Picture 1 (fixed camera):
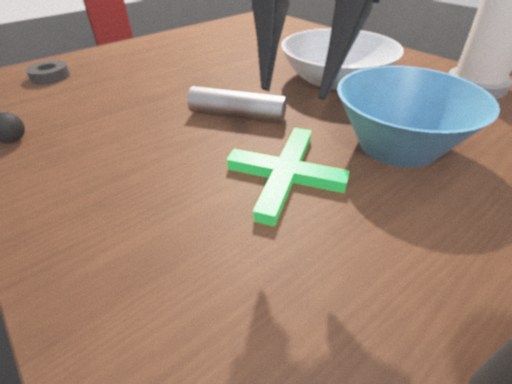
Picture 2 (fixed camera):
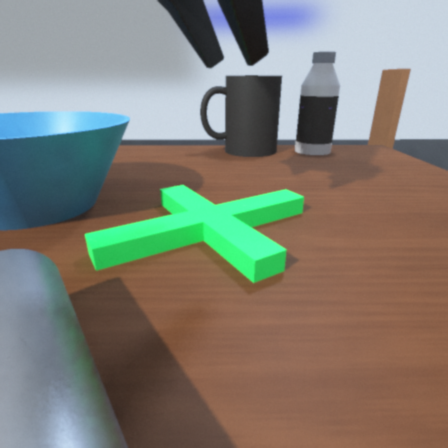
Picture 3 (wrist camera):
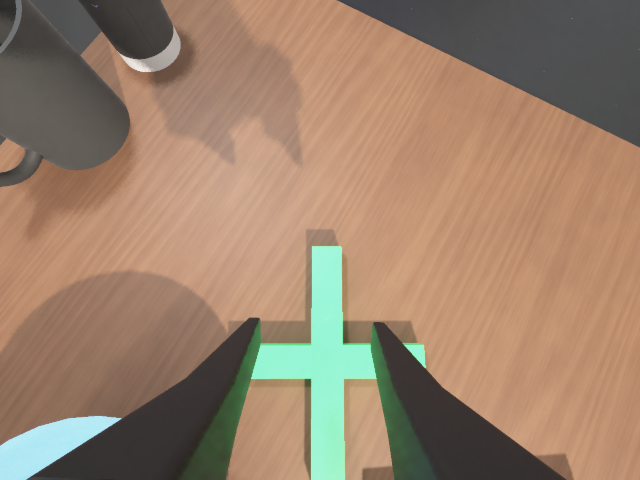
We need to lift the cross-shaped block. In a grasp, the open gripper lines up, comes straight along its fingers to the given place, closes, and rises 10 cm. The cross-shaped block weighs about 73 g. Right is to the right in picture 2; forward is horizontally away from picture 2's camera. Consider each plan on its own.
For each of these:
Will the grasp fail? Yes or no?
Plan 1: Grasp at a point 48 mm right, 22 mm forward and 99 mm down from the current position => No
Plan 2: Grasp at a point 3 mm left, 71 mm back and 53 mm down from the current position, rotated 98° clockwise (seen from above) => Yes
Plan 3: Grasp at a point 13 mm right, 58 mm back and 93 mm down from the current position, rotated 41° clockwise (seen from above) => Yes
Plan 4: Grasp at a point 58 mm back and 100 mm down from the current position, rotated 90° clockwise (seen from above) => No
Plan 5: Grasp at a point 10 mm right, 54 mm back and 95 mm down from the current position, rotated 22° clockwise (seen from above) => Yes
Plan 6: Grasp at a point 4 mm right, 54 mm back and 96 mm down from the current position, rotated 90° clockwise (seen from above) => No
